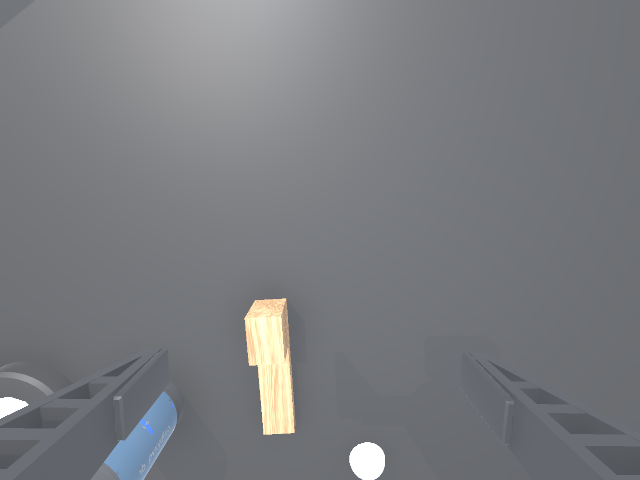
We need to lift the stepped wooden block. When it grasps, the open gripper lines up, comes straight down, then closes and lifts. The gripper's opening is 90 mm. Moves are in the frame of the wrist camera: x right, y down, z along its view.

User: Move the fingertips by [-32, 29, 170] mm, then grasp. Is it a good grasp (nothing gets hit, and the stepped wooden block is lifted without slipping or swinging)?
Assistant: Yes

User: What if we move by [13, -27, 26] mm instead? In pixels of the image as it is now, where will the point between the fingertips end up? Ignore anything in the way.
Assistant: [348, 272]

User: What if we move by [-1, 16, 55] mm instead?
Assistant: [315, 356]

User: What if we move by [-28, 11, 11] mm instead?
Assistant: [233, 387]

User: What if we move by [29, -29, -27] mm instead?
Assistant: [439, 287]
